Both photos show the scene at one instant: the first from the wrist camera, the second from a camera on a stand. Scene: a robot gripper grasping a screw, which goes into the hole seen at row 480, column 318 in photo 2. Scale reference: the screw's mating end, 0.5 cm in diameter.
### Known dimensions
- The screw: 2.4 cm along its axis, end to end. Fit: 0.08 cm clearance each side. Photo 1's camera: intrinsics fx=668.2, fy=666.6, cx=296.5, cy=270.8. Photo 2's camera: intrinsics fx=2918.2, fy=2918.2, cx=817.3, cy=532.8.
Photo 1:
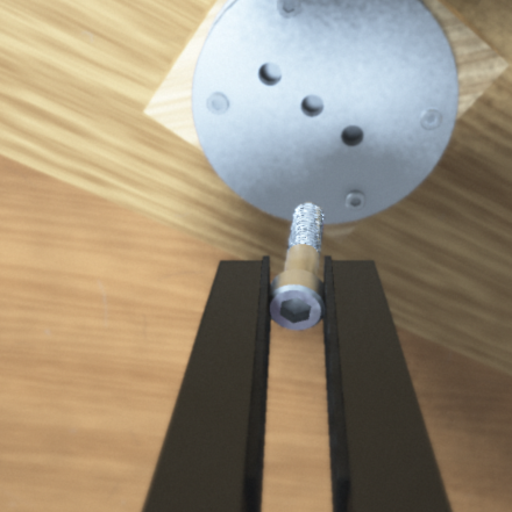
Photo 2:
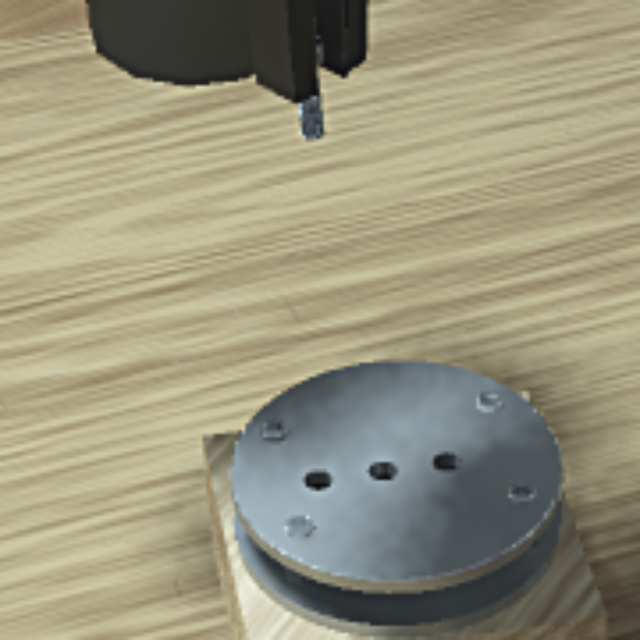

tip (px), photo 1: (309,215)
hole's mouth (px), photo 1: (269,74)
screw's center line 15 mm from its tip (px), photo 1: (301,269)
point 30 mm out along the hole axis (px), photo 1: (265,114)
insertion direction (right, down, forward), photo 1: [0.00, -0.56, 0.83]
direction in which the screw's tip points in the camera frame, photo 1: [0.09, -0.58, 0.81]
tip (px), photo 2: (313,133)
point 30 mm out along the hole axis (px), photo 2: (312,379)
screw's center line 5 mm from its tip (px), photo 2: (311,115)
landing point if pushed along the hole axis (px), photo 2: (329,449)
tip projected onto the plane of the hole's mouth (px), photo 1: (304,54)
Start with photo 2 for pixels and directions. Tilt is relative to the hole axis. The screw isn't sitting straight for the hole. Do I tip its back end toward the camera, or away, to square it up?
Away
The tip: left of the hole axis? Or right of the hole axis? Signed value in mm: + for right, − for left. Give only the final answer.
+2.8
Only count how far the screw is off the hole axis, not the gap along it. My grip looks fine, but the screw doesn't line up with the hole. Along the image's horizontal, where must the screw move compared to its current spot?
To the left of it.
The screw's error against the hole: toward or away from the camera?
Away
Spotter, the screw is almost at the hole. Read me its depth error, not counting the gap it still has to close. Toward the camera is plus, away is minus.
-10.4 mm
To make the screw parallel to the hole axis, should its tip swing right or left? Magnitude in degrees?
left, 2 deg
